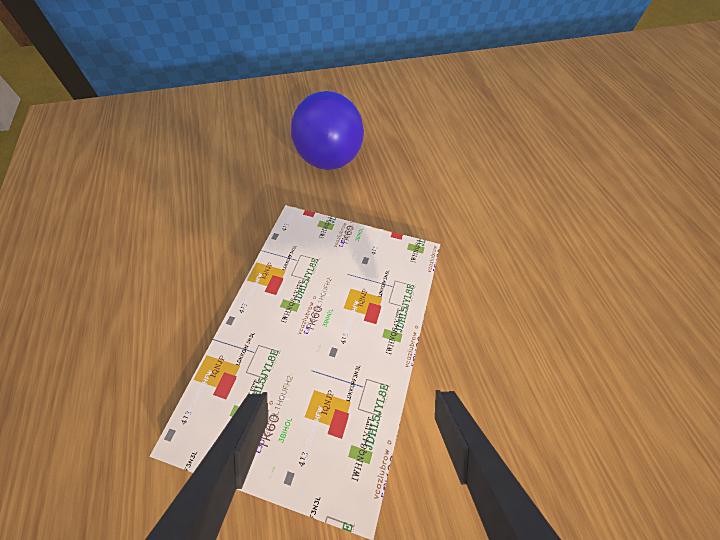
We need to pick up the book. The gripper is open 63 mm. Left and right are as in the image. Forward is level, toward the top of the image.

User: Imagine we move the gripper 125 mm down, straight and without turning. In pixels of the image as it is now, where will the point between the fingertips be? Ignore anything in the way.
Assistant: (352, 437)

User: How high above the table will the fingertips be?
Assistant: -27 mm

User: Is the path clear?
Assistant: No
